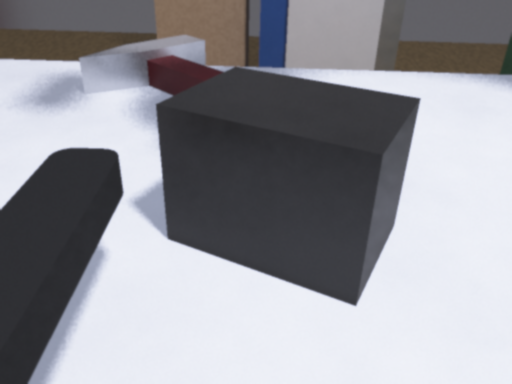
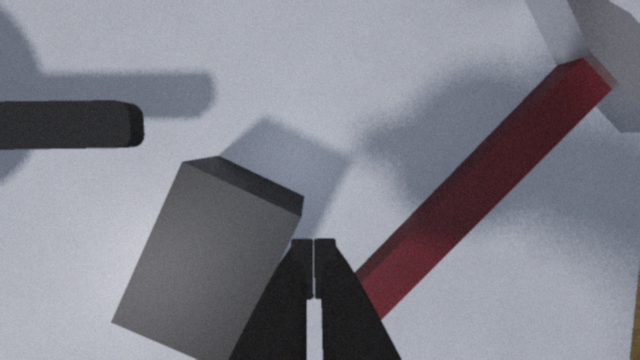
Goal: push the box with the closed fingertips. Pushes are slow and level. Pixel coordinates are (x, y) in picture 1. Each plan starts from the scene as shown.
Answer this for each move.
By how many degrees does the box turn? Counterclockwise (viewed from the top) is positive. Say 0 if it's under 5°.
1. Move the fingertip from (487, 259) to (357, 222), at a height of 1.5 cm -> 0
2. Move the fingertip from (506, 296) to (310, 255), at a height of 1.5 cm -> -18
